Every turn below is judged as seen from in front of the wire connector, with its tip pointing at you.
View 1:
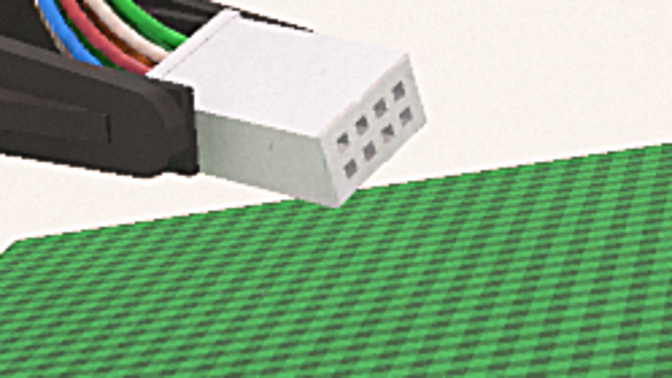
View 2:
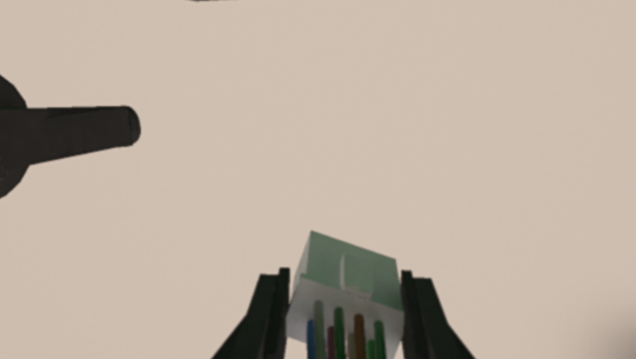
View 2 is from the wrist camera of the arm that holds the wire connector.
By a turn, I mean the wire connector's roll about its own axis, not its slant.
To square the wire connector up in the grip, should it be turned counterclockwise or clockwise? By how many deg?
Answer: 18.1 degrees clockwise
